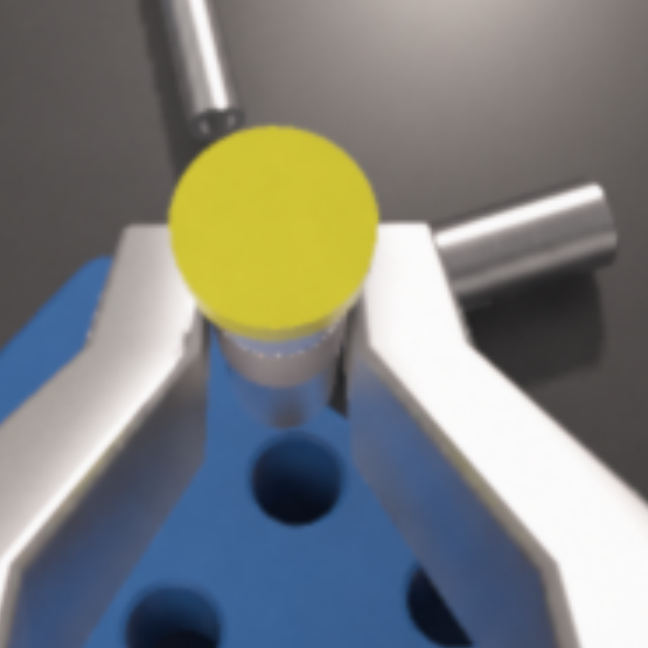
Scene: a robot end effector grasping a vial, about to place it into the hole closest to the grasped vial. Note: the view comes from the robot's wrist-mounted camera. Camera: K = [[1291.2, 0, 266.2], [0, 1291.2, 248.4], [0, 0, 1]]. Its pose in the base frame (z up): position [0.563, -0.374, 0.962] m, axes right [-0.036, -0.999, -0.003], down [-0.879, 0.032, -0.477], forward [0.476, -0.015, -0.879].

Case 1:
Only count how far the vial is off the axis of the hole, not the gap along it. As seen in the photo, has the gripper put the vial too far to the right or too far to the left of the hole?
It has put it too far to the left.
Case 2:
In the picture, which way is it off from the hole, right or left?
left
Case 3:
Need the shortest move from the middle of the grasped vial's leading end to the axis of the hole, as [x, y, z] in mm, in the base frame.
[1.5, -2.8, 0.0]
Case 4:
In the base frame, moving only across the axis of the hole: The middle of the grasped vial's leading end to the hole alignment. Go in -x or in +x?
+x
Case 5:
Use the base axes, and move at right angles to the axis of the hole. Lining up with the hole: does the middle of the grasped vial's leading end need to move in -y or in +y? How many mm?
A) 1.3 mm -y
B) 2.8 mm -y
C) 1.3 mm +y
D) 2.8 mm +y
B
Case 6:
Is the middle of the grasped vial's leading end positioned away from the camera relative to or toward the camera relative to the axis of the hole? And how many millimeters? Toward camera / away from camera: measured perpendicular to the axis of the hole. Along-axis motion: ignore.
toward, 1.7 mm
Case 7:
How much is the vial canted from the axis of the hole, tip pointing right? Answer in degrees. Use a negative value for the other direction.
0
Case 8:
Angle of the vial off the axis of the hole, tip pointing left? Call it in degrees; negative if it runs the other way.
0
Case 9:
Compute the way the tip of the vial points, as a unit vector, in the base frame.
[0.23, -0.03, -0.97]
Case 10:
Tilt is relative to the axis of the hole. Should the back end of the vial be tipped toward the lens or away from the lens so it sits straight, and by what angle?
Away from the lens, 14°
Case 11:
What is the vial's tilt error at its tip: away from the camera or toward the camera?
The tip is off by 14° away from the camera.
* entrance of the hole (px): (296, 480)
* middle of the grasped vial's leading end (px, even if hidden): (282, 378)
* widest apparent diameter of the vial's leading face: 92 px
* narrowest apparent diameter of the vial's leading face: 90 px
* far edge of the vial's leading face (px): (284, 333)
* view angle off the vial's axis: 9°
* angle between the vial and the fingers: 53°
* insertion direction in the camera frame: [0.00, 0.48, 0.88]
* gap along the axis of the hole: 48.7 mm
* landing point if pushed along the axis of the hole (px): (280, 489)
